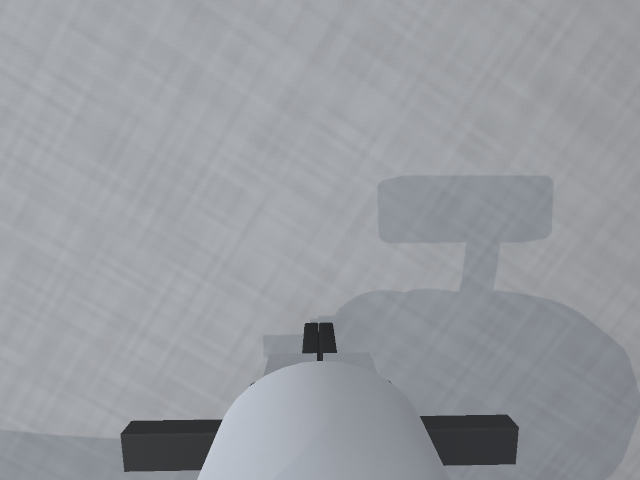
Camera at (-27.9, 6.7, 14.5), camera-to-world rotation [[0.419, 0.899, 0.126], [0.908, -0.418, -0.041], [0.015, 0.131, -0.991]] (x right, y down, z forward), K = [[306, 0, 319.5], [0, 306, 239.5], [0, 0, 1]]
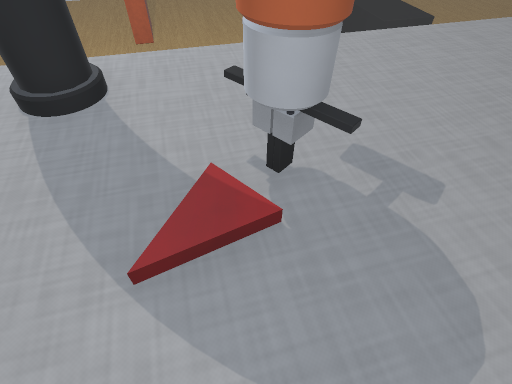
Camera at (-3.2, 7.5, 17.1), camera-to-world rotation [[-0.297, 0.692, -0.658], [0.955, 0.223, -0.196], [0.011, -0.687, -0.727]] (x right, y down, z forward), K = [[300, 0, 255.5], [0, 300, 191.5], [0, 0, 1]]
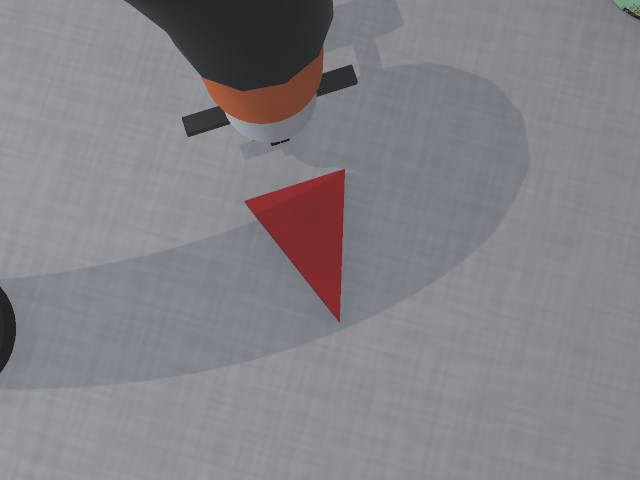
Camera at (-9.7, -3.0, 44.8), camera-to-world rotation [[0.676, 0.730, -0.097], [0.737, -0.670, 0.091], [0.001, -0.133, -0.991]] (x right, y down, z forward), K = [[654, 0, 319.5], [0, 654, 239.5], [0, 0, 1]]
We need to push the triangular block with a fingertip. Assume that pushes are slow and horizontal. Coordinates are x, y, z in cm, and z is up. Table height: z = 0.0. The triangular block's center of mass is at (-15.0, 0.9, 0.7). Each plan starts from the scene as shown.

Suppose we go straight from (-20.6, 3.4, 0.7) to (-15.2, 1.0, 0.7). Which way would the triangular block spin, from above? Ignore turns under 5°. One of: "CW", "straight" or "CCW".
straight

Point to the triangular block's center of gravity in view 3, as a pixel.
(309, 231)

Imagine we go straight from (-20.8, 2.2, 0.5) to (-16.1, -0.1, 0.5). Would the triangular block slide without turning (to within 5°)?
No.

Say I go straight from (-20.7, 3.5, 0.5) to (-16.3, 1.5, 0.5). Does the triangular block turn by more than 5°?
No

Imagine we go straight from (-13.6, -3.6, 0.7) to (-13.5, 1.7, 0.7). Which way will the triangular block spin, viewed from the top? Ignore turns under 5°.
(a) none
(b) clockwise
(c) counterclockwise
c

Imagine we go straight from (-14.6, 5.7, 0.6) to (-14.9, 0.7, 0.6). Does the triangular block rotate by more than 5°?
Yes
